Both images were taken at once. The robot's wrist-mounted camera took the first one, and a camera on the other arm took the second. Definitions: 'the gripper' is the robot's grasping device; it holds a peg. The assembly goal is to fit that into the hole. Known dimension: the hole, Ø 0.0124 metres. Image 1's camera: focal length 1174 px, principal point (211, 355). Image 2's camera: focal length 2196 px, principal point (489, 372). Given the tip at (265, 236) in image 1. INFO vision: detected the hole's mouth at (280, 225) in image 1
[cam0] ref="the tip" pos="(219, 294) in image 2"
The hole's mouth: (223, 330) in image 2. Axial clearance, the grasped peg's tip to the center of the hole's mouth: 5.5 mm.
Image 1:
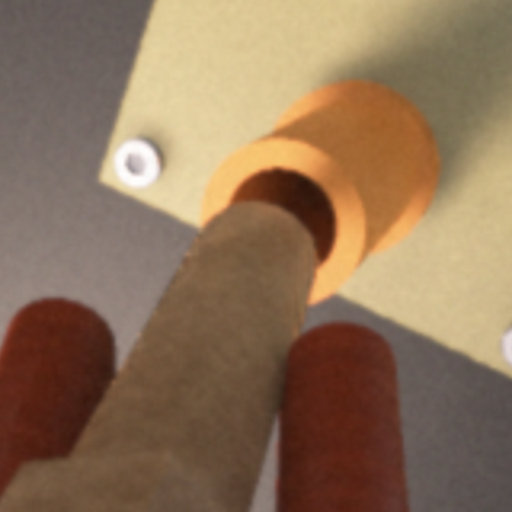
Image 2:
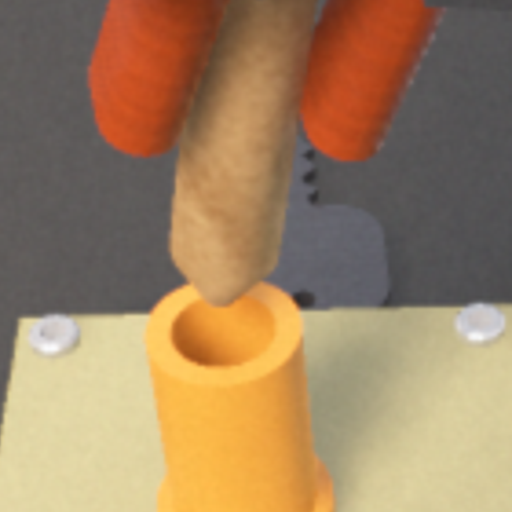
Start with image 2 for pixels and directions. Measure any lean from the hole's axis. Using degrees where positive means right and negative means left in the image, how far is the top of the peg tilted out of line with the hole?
10°
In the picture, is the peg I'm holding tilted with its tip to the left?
Yes
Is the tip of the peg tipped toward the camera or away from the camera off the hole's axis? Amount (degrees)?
away, 3°
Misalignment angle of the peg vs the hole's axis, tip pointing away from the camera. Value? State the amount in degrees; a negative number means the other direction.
3
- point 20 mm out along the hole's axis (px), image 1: (217, 275)
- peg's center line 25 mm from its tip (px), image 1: (222, 338)
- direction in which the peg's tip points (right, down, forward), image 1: [0.18, -0.43, 0.89]
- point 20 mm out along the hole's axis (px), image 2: (206, 198)
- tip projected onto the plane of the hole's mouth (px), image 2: (223, 329)
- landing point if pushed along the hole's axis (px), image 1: (281, 224)
